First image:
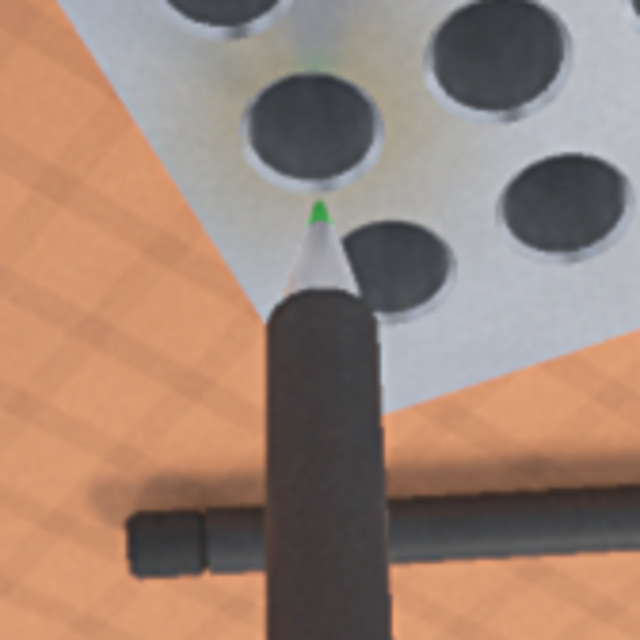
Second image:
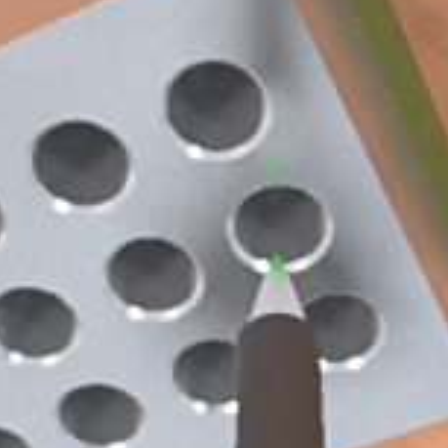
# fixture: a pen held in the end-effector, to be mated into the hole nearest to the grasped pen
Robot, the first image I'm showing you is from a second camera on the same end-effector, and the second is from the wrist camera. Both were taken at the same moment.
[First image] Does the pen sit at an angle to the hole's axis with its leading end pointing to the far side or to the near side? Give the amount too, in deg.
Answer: 0°
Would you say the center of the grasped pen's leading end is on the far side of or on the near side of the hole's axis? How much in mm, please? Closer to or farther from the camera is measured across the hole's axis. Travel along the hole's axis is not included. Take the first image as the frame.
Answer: 1.2 mm to the far side
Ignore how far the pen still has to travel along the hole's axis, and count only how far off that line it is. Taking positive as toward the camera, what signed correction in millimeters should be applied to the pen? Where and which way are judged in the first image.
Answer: +1.2 mm
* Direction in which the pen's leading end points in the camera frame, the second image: [-0.02, -0.76, 0.65]
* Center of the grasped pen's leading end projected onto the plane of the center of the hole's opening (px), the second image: x=275, y=220
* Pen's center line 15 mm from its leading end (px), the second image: x=278, y=352
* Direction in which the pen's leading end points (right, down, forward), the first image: [-0.02, -0.82, 0.58]
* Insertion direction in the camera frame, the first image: [-0.02, -0.82, 0.58]
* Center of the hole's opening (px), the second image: x=280, y=229
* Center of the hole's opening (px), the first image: x=311, y=134
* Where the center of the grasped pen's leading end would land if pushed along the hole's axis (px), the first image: x=318, y=147
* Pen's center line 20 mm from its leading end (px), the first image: x=323, y=388
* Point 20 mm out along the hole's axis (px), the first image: x=314, y=309
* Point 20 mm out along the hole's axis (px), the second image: x=283, y=349
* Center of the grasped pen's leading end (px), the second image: x=276, y=259
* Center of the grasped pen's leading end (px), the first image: x=319, y=204
